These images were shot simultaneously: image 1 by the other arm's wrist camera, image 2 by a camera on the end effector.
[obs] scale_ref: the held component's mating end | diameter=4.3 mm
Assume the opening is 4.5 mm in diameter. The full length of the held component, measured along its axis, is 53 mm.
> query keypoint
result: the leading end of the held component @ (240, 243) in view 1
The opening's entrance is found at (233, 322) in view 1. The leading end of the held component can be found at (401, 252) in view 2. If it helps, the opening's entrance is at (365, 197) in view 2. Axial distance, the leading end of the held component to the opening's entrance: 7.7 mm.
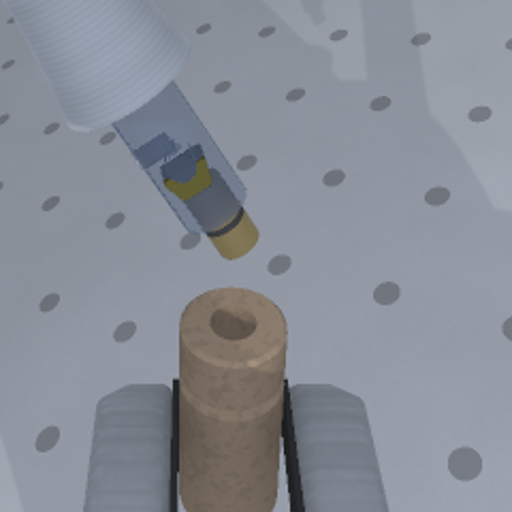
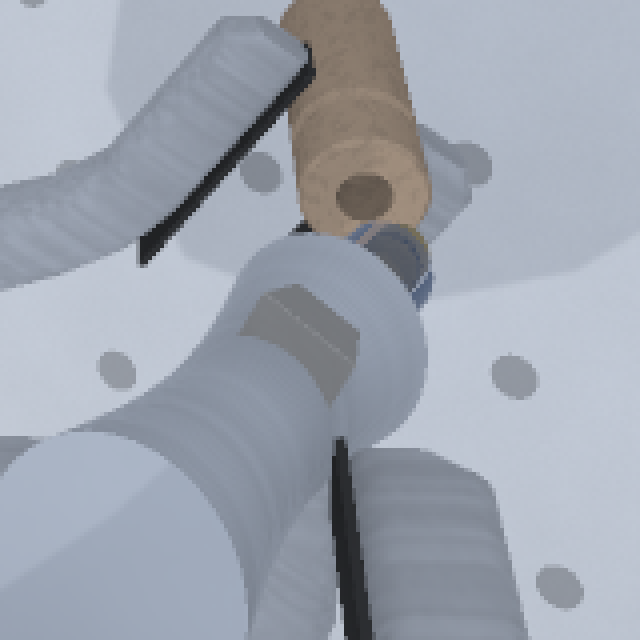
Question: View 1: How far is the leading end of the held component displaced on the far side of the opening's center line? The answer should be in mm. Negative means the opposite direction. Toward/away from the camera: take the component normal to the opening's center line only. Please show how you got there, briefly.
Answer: View 1: tip at (240, 243), opening at (233, 322)
View 2: tip at (401, 252), opening at (365, 197)
Let g be the gap along the axis, d the offset away from view 1's camera, and s the offset to the right in view 1
s ≈ 0.4 mm
In view 1 it looks 7.0 mm out along the axis: 0.72 g + 0.69 d = 7.0
In view 2 it looks 4.1 mm out along the axis: 0.62 g - 0.48 d + 0.62 s = 4.1
Solving: g = 7.8 mm, d = 2.0 mm
Final answer: 2.0

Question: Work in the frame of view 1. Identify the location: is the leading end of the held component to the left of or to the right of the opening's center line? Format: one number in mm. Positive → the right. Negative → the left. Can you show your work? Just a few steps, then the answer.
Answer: Tip at (240, 243), opening at (233, 322)
Gap along the axis ≈ 7.7 mm
Pushed straight in, it lands at (238, 307)
Its miss has a component of 4.3 px to the right
Scale that way ≈ 10.3 px/mm
Offset = 4.3 / 10.3 = 0.4 mm
Final answer: 0.4

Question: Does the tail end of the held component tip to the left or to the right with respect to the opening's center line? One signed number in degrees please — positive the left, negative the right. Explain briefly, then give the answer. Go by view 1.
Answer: Tip at (240, 243)
20 mm back along its center line: (127, 79)
If it were straight, that would be at (246, 56)
The difference has a component of 119.9 px to the left
At about 11.4 px/mm, that's 119.9 / 11.4 = 10.5 mm
Its tail end leans asin(10.5 / 20) = 32° that way, so its tip points to the right
Final answer: 32

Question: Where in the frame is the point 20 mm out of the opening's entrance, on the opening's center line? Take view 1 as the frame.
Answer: (238, 145)

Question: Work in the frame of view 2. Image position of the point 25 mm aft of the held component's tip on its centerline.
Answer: (298, 369)

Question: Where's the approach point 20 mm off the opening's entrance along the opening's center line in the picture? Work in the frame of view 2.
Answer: (401, 393)

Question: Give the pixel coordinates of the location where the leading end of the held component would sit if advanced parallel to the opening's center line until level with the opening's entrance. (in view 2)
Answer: (387, 183)

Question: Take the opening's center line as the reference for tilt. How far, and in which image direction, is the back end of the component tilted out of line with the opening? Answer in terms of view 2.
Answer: 18° to the left

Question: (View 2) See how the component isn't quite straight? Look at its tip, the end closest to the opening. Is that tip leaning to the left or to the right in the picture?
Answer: Right
